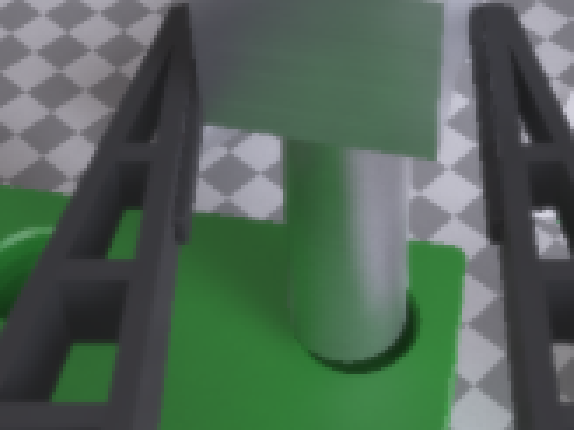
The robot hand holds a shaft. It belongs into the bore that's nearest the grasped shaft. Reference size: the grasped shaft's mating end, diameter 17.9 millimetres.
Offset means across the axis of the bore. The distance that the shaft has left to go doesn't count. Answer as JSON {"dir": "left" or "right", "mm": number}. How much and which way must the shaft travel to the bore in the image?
{"dir": "right", "mm": 1.4}
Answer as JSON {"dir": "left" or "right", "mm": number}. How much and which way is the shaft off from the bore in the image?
{"dir": "left", "mm": 1.4}
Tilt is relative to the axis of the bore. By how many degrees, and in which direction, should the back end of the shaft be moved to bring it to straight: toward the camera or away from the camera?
2°, toward the camera
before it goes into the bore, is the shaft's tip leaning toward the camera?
yes
